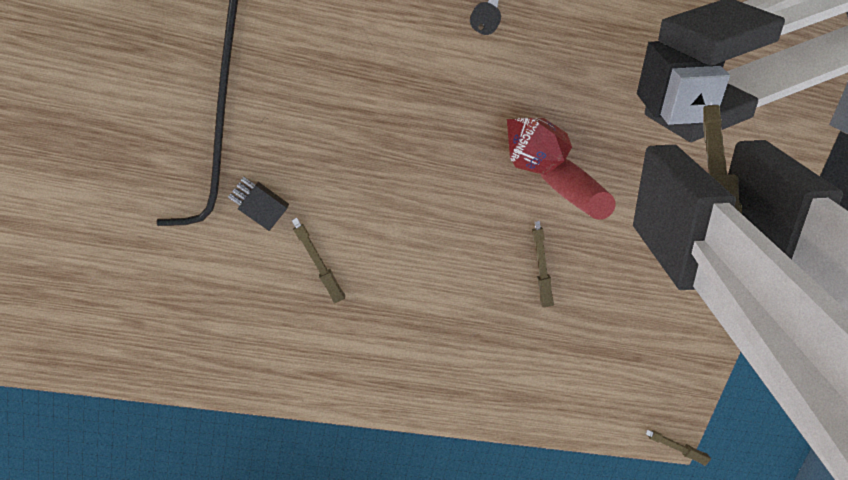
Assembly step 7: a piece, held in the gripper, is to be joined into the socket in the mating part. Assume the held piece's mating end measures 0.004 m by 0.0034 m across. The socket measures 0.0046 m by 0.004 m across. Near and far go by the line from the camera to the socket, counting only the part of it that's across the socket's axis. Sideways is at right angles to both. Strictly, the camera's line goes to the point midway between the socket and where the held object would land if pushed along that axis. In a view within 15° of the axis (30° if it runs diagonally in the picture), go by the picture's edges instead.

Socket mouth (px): [698, 101]
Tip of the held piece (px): [710, 107]
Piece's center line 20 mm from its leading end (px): [713, 139]
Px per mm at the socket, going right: 3.5
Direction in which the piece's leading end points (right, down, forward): [0.30, -0.62, 0.72]
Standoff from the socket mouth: 6.2 mm
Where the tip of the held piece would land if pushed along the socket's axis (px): [701, 97]
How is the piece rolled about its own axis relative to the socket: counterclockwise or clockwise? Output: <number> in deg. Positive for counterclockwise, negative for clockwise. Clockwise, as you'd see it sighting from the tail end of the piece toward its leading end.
15
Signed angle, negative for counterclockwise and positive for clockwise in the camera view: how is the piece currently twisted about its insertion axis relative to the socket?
-15°
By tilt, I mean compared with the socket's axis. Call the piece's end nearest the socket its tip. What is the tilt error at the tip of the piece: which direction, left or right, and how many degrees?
Right, 14°
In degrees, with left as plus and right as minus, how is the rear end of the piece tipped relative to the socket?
+14°
